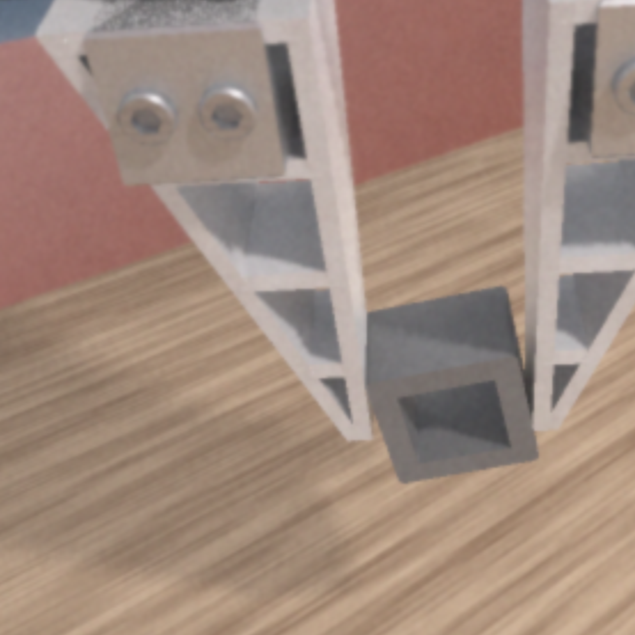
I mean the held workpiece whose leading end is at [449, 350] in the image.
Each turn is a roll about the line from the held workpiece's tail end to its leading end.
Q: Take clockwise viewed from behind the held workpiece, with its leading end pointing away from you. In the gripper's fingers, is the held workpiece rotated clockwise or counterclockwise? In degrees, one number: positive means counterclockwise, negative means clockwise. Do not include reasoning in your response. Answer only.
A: 9.2
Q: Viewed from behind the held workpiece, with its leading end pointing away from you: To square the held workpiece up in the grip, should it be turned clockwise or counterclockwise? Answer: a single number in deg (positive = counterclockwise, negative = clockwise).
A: -9.2
